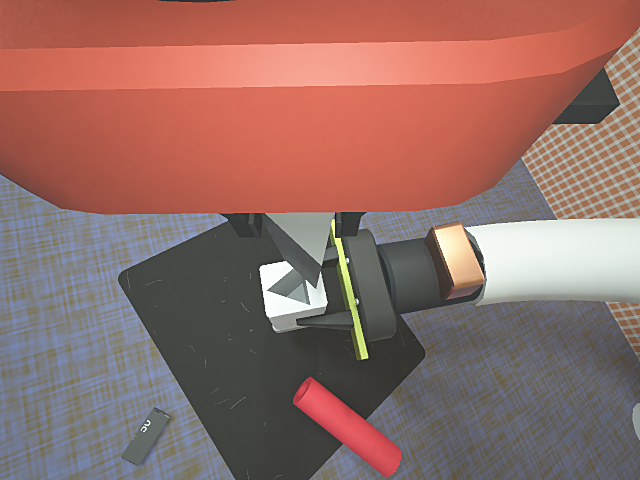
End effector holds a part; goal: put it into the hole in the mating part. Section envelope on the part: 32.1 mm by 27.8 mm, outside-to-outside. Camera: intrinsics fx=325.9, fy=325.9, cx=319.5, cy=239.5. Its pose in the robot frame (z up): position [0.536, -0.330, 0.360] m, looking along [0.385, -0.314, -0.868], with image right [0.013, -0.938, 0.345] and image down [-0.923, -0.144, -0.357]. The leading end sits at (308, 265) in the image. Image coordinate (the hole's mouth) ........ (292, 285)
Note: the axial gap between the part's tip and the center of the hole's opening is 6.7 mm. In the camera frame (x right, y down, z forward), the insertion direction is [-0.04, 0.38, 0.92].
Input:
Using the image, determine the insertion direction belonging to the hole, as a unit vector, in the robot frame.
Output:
[0.00, -0.31, -0.95]
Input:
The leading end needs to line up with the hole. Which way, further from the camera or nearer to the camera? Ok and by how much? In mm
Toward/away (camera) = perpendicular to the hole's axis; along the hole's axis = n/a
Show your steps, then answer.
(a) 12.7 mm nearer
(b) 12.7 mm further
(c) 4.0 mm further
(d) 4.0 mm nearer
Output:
Leading end at (308, 265), hole at (292, 285)
Gap along the axis ≈ 6.7 mm
Pushed straight in, it lands at (308, 267)
Its miss has a component of 16.6 px further from the camera
Scale that way ≈ 1.31 px/mm
Offset = 16.6 / 1.31 = 12.7 mm
Answer: a
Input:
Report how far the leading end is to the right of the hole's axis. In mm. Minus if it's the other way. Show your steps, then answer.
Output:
Leading end at (308, 265), hole at (292, 285)
Gap along the axis ≈ 6.7 mm
Pushed straight in, it lands at (308, 267)
Its miss has a component of 16.6 px to the right
Scale that way ≈ 1.36 px/mm
Offset = 16.6 / 1.36 = 12.2 mm
Answer: 12.2
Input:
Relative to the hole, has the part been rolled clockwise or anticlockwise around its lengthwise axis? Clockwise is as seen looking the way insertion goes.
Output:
Clockwise
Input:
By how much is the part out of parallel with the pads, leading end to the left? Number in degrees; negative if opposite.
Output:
2
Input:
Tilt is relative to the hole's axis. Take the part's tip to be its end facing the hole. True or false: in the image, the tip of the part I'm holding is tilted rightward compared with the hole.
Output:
True
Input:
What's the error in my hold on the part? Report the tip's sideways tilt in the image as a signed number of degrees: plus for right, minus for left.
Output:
2°
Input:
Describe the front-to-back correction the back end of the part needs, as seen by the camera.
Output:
Leaning away from the camera
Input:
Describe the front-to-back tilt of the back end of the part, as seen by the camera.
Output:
Leaning toward the camera
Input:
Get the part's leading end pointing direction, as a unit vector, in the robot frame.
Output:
[0.18, -0.31, -0.93]
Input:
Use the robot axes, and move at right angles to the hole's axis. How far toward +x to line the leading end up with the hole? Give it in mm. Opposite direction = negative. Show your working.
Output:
Move to the right ≈ -12.3 mm, along [0.09, -0.95, 0.31]
Move further from the camera ≈ -12.7 mm, along [1.00, 0.08, -0.03]
x: -12.3 × 0.09 + -12.7 × 1.0 = -13.8 mm
Answer: -13.8
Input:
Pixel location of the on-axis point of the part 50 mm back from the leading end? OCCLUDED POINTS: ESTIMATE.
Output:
(308, 253)
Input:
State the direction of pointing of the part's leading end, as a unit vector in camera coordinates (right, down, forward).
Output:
[-0.03, 0.21, 0.98]
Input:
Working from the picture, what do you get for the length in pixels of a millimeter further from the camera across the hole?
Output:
1.3
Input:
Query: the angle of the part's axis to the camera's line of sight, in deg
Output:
8°
